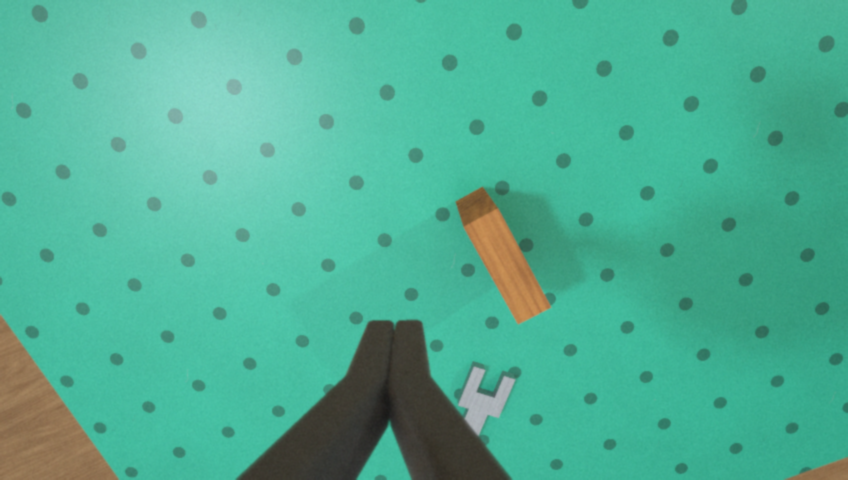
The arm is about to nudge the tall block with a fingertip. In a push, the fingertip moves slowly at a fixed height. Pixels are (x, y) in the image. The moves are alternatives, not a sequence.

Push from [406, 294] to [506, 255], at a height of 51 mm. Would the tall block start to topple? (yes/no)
yes

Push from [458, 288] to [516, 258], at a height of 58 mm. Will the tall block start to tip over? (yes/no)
yes
